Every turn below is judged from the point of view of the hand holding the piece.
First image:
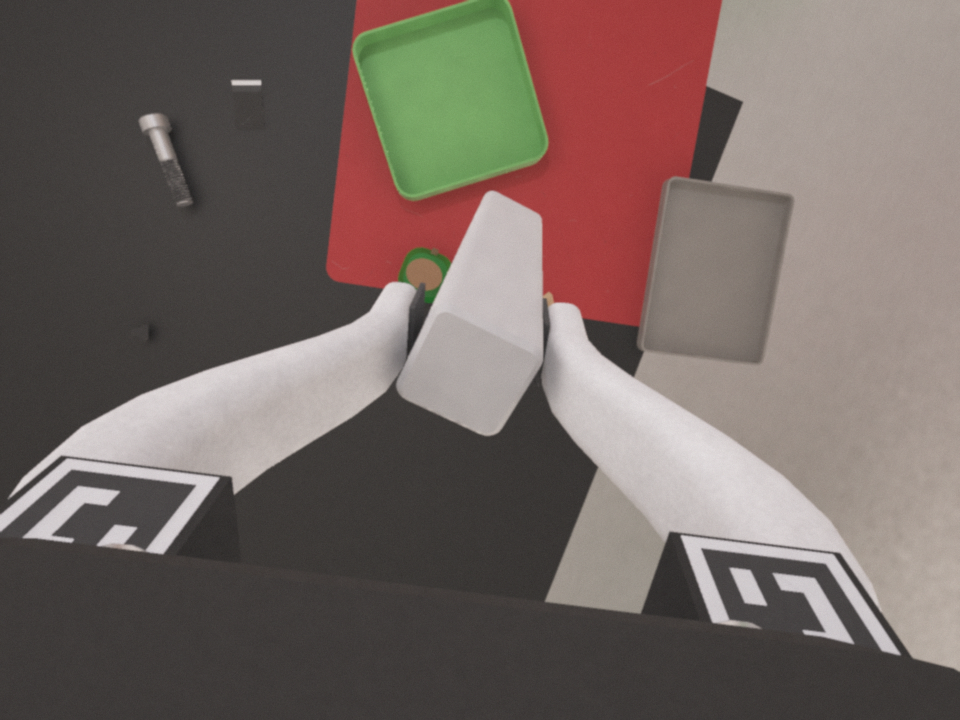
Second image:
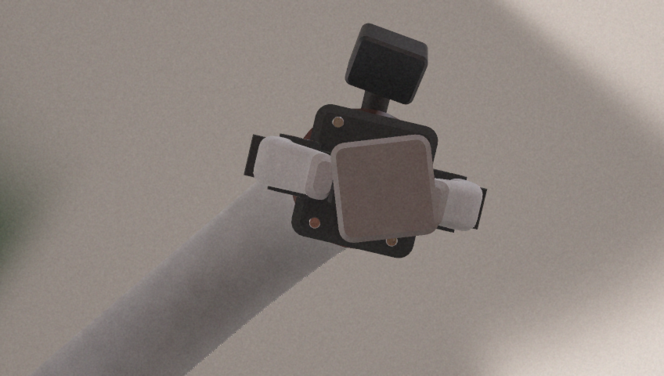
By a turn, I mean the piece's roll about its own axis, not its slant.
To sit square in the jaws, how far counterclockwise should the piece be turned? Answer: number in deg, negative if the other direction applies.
+19.7
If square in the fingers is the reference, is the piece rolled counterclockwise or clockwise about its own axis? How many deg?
Clockwise, 19.7 deg
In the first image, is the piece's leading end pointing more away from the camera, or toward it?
Away
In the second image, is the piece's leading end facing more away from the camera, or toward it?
Toward
